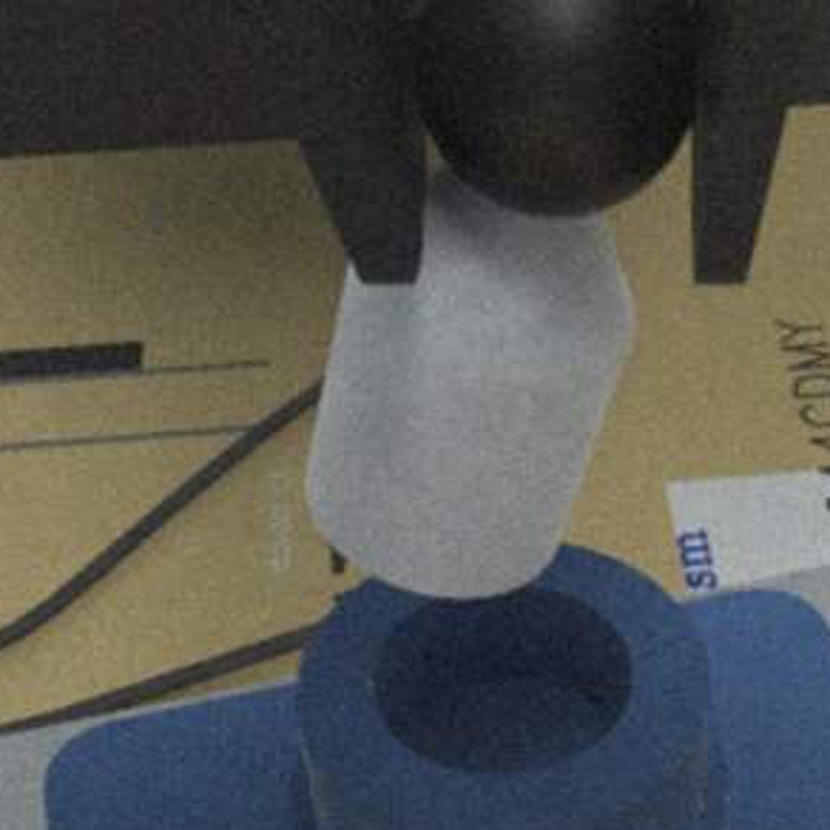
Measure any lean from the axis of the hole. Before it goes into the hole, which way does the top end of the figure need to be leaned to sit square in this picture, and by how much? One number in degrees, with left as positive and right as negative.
15.9°

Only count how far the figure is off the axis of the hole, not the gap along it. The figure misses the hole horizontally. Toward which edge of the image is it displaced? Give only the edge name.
left

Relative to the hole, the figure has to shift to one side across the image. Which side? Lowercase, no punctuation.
right

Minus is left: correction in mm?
4.1 mm

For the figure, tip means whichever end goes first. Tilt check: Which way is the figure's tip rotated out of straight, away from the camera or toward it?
The tip is rotated 1.9° away from the camera.

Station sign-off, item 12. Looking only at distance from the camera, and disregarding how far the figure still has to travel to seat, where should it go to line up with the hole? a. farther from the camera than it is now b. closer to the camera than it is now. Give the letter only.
b
